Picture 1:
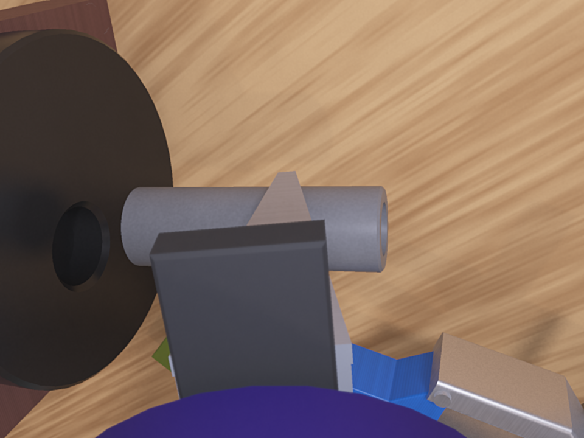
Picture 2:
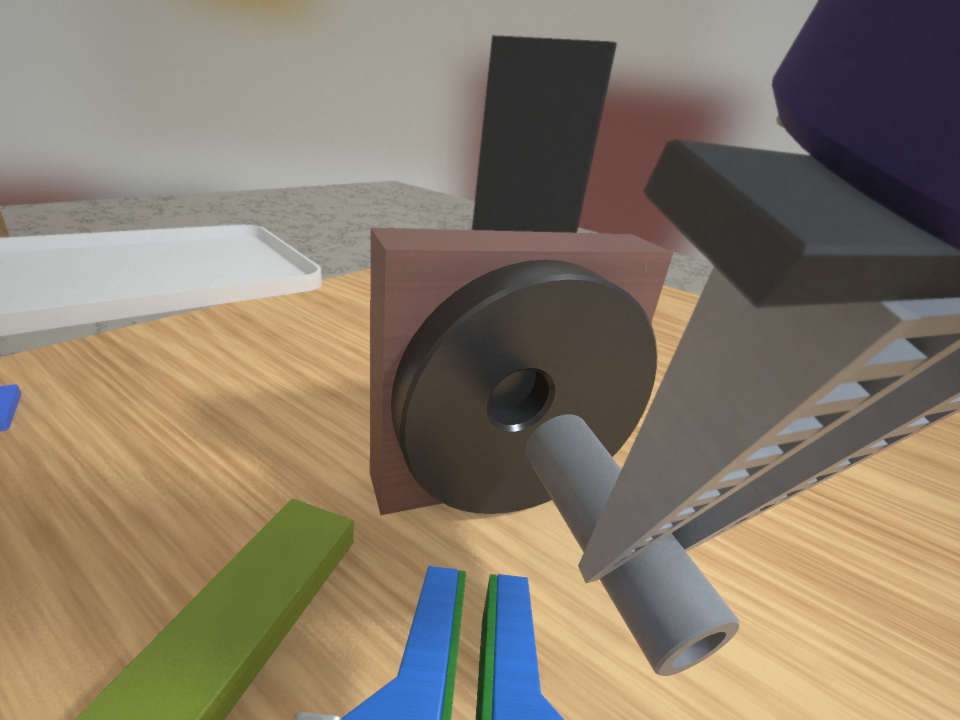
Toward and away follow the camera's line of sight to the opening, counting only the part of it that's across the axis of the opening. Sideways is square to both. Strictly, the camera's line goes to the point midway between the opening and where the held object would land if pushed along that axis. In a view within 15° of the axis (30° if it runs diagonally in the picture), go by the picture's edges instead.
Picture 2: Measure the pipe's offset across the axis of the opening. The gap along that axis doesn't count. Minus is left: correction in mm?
-0.9 mm
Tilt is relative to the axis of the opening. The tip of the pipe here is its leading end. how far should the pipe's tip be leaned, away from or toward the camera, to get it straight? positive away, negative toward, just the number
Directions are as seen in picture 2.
+4°
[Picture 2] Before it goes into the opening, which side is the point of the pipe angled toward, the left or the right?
It's angled toward the right.
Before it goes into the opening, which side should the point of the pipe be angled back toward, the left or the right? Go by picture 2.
It should be angled back toward the left.
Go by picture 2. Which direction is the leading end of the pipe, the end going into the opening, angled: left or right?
right
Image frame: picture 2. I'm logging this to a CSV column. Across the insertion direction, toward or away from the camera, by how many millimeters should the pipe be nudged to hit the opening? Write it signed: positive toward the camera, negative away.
7.4
